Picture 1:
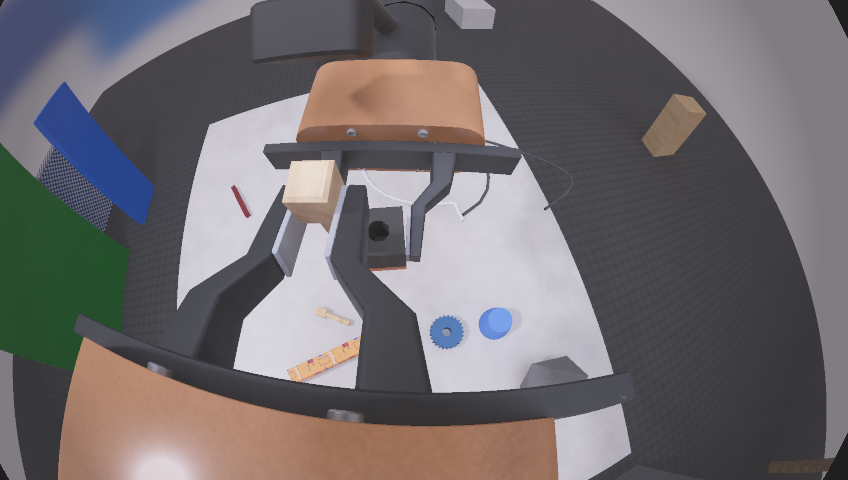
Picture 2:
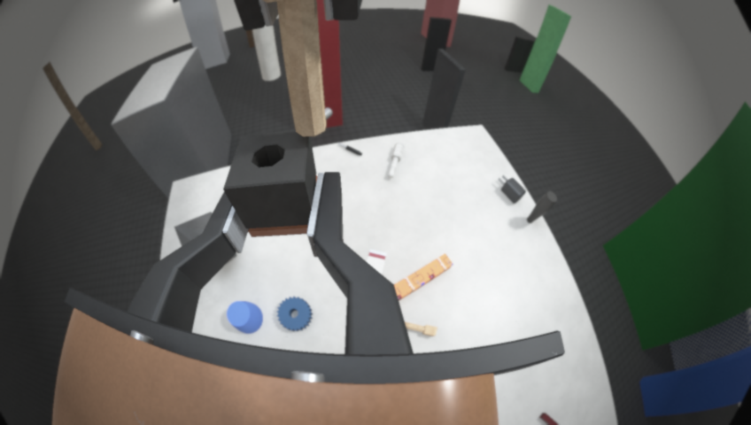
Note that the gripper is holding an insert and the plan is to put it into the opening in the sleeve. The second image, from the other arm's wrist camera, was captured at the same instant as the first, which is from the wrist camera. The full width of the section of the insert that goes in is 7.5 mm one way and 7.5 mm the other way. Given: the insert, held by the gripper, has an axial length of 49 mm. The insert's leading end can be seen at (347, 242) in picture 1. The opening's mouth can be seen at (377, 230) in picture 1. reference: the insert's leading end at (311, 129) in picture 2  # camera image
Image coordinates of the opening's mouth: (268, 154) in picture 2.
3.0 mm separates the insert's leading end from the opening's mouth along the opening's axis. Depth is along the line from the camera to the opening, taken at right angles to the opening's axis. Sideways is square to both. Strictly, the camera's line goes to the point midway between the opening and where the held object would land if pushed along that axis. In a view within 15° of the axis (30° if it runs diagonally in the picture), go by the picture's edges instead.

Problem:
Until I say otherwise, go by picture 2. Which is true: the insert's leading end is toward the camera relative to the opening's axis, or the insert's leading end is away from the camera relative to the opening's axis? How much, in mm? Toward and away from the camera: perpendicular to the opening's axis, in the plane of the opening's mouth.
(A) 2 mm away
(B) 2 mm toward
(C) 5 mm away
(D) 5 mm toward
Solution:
A
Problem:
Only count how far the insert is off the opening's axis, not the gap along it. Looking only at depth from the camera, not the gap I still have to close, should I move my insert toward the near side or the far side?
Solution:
Toward the near side.
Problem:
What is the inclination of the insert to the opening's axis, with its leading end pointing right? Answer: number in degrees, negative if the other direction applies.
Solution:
-1
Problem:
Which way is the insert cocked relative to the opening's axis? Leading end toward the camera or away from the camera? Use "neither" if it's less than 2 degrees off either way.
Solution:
Toward
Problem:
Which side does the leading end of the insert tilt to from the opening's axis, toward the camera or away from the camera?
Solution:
Toward
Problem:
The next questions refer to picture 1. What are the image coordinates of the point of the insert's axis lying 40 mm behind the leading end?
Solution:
(317, 196)
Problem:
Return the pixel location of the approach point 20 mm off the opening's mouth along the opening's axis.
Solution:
(371, 208)
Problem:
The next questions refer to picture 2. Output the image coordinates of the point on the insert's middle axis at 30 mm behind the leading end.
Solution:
(298, 13)
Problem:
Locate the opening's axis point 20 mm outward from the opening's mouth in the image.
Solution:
(248, 86)
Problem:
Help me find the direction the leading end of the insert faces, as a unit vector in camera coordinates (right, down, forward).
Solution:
[-0.02, 0.64, 0.77]
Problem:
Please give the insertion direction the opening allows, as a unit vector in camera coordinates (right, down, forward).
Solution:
[-0.02, 0.60, 0.80]
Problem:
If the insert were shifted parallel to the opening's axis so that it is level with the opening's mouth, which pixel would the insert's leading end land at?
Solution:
(312, 138)
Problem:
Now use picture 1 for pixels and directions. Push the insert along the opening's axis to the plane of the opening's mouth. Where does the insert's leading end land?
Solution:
(349, 245)
